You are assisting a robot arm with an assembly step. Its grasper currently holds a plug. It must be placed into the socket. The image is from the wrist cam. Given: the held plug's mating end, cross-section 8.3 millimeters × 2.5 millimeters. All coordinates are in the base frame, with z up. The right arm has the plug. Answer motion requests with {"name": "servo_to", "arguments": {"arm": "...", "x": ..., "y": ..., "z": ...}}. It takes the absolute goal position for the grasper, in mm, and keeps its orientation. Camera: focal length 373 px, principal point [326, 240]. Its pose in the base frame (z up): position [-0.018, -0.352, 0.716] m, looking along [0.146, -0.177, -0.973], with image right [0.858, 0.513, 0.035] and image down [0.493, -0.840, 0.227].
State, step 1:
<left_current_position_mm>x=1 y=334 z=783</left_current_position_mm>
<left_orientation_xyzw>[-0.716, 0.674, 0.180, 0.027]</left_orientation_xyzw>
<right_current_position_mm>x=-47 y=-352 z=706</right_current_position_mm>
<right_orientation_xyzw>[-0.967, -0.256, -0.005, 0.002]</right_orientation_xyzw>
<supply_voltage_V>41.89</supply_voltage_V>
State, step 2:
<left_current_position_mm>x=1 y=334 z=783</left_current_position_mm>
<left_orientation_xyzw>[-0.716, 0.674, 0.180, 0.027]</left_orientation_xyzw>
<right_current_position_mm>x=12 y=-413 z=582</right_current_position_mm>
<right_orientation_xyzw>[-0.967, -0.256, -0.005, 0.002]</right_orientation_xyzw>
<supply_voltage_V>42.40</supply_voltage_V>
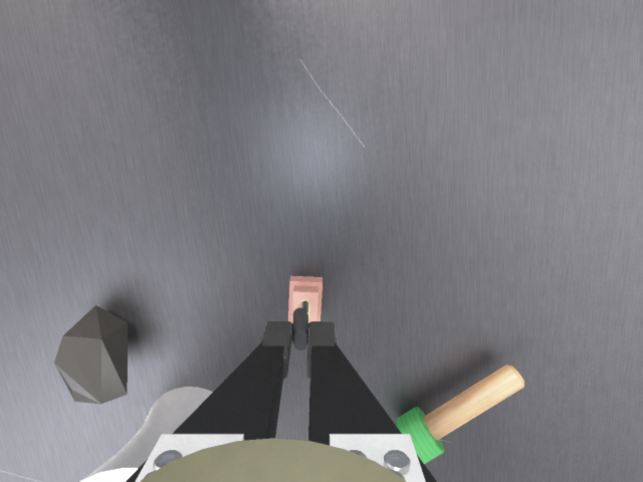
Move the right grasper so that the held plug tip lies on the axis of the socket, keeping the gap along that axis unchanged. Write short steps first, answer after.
Now at x=12 y=-413 z=582
Move by x=1 y=2 z=0
x: 12 + 1 = 13
y: -413 + 2 = -411
z: 582 + 0 = 582
Answer: {"name": "servo_to", "arguments": {"arm": "right", "x": 13, "y": -411, "z": 582}}
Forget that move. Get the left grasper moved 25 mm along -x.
{"name": "servo_to", "arguments": {"arm": "left", "x": -24, "y": 334, "z": 783}}
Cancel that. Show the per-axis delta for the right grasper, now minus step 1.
x=59 y=-61 z=-124
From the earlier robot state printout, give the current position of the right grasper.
x=12 y=-413 z=582
